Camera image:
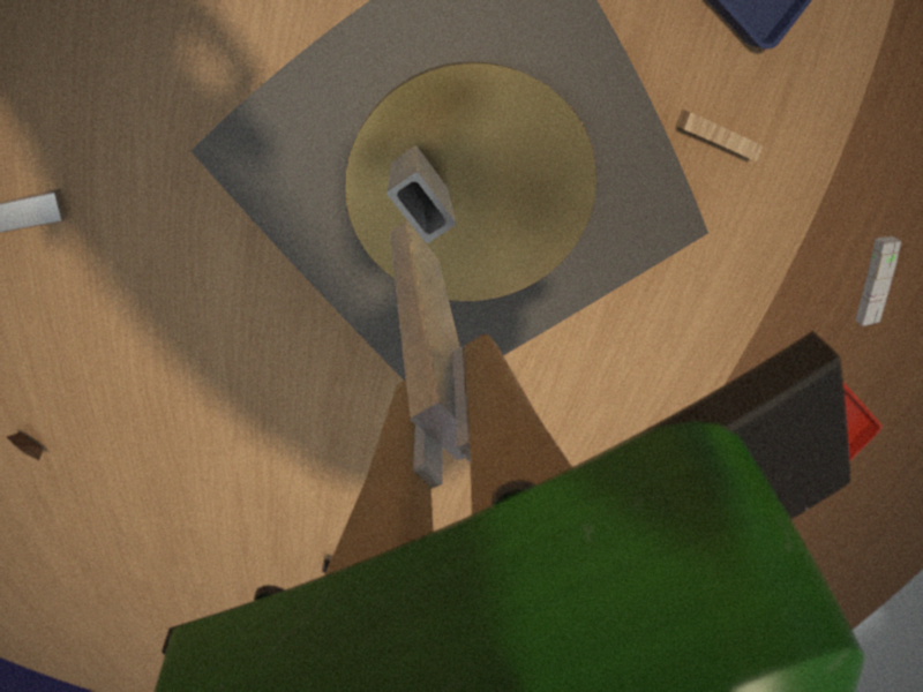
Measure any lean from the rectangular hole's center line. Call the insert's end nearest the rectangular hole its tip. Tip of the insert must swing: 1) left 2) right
2
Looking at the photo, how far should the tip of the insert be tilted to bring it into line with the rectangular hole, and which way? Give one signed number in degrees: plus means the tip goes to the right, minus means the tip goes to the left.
4°
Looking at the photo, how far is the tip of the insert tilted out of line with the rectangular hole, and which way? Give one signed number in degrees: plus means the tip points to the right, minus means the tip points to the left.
-4°
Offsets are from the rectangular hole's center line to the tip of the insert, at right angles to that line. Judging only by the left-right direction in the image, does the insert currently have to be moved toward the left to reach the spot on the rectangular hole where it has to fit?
No
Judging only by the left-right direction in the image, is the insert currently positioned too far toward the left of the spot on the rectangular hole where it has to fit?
Yes
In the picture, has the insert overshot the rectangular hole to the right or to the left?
It has overshot to the left.
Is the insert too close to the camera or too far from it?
Too far
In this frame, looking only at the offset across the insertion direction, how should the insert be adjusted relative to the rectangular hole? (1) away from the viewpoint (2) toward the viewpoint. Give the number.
2
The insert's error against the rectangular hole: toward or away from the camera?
Away
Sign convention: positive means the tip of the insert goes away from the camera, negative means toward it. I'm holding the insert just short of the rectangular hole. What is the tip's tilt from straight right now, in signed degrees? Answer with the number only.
-6
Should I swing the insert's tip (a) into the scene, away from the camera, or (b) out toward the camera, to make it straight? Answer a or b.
a
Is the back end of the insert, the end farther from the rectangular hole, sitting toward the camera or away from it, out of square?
Away from it
